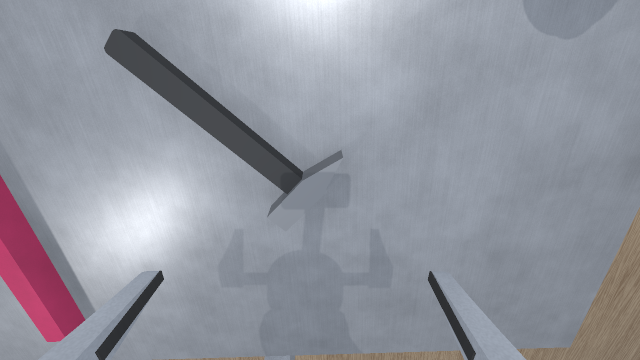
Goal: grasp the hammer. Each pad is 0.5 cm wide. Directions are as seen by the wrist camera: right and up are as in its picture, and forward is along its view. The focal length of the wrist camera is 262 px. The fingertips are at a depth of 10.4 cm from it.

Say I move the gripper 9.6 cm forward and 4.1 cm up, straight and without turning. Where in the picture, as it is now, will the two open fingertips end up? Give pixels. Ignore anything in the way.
[238, 175] and [377, 175]

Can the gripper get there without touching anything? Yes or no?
Yes

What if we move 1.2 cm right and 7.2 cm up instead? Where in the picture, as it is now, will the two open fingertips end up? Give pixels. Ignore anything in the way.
[192, 95] and [457, 95]

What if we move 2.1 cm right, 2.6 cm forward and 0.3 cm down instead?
[236, 262] and [449, 262]
